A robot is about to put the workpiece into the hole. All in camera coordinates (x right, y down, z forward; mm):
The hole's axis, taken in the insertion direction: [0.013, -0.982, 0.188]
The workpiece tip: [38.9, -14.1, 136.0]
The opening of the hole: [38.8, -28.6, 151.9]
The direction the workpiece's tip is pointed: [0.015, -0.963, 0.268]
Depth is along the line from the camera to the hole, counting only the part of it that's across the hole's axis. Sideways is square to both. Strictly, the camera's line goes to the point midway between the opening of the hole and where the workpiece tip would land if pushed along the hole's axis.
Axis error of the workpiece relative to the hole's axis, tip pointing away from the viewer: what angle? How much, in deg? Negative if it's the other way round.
5
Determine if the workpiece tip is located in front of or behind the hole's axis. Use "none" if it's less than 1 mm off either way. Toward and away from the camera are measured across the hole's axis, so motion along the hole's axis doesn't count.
In front
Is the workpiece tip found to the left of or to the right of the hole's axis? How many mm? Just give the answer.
Right, 3.8 mm
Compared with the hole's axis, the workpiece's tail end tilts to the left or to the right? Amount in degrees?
Right, 1 deg
